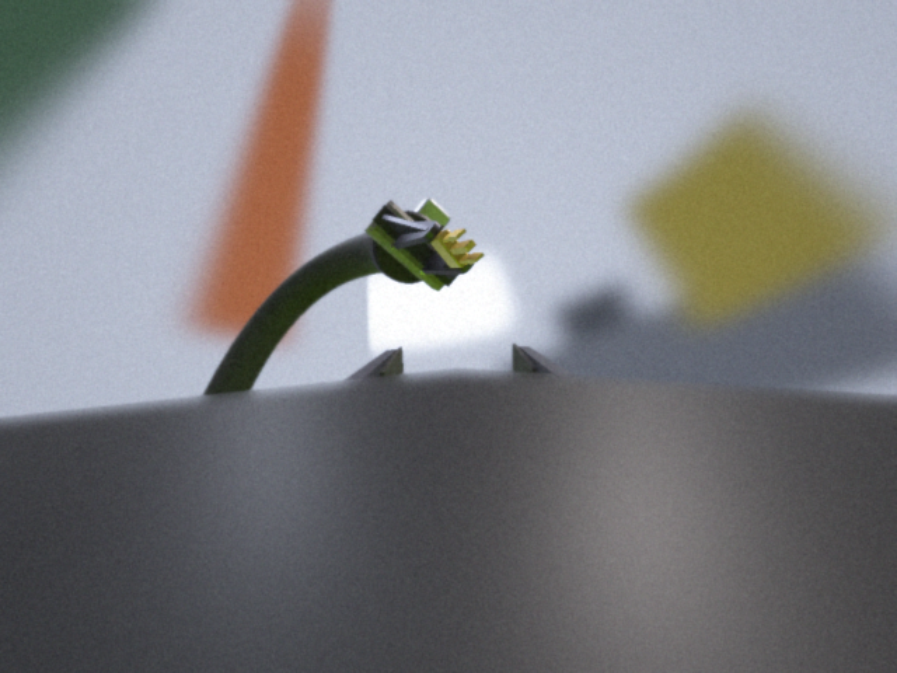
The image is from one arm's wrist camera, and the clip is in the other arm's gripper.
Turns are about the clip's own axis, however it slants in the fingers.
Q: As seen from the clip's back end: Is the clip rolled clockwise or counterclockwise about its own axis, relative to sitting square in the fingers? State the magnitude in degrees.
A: counterclockwise, 8 deg
